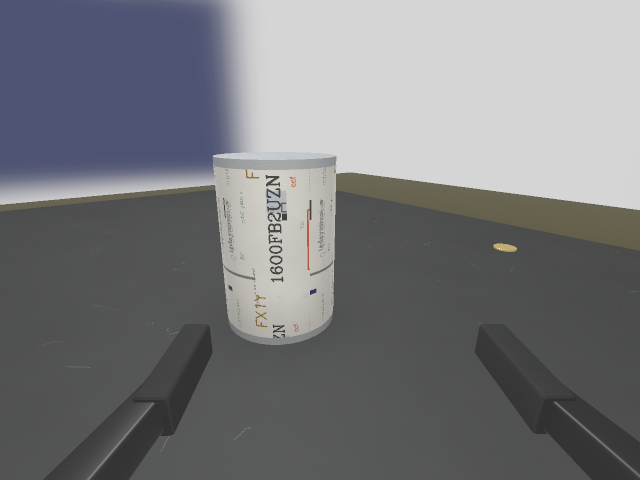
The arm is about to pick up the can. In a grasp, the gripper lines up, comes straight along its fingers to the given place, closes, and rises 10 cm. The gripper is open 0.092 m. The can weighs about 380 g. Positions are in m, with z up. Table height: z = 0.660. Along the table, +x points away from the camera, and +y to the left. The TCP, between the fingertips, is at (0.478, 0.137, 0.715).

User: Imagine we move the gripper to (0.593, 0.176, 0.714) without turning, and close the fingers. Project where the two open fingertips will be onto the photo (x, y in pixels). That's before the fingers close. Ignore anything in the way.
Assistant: (209, 238) and (342, 238)

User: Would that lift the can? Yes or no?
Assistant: Yes
